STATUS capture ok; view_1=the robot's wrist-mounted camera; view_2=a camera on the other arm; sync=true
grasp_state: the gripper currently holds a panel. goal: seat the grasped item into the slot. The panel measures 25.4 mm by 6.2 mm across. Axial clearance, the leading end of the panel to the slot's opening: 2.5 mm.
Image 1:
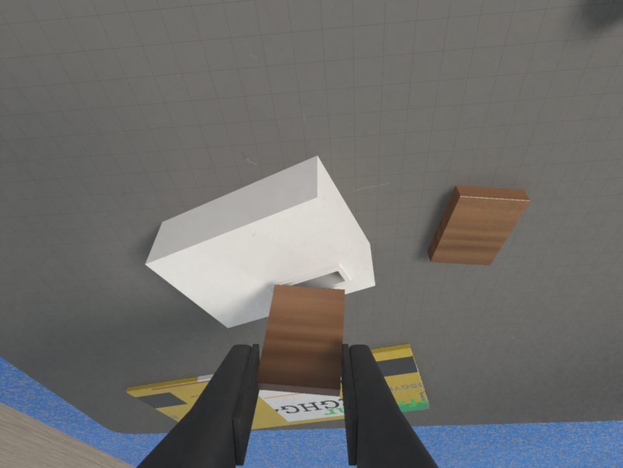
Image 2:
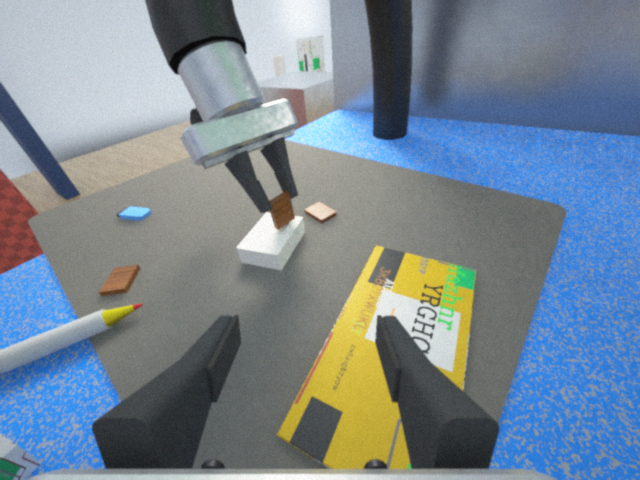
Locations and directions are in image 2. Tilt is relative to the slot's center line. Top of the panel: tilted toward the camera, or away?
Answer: Toward
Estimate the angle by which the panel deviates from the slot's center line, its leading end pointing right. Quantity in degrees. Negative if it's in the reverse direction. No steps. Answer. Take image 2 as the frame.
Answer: 3
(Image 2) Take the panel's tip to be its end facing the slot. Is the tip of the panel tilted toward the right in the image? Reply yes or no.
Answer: yes
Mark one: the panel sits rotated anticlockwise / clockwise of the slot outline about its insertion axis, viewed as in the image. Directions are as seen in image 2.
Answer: clockwise
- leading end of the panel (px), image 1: (309, 291)
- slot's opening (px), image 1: (309, 285)
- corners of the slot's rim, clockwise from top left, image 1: (275, 290), (337, 270), (345, 281), (284, 299)
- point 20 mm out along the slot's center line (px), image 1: (309, 334)
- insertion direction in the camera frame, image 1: [0.00, -0.72, 0.69]
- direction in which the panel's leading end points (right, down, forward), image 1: [0.09, -0.75, 0.65]
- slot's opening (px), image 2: (285, 225)
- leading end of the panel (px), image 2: (285, 223)
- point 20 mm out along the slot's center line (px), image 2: (282, 210)
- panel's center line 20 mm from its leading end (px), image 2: (281, 209)
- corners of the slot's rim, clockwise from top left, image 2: (287, 218), (292, 218), (283, 232), (277, 231)
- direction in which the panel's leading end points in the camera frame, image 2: [0.11, 0.71, 0.69]
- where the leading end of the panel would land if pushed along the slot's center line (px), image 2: (285, 225)
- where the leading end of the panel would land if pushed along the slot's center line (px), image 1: (310, 285)
